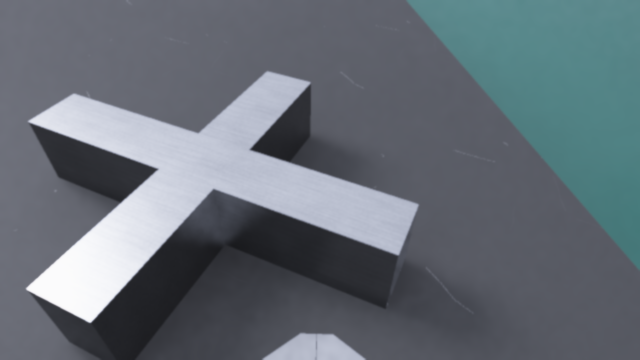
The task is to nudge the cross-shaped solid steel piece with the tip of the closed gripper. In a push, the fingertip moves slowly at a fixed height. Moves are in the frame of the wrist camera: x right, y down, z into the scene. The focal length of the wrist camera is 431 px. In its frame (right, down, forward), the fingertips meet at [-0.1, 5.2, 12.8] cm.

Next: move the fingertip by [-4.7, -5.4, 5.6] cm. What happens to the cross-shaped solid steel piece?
It slides along with almost no turn.

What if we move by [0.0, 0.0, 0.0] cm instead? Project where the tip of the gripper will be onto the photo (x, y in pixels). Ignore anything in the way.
[316, 355]

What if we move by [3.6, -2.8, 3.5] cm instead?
[411, 244]
